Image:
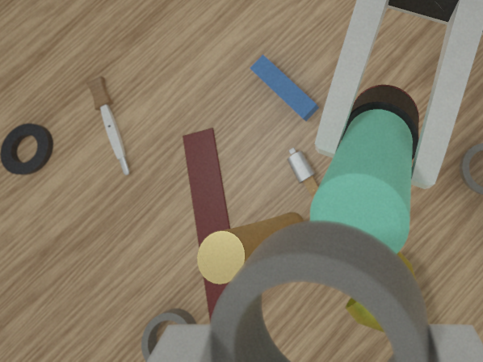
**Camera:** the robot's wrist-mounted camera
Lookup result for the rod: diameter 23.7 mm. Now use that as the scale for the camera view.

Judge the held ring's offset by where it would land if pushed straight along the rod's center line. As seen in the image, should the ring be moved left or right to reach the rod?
Right
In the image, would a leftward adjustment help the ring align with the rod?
No
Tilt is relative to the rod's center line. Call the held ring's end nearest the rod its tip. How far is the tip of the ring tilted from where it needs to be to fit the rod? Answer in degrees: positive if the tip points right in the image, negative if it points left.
+2°
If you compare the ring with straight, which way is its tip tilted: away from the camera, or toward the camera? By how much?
Away from the camera, 6 degrees
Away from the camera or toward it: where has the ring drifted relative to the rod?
Away from it
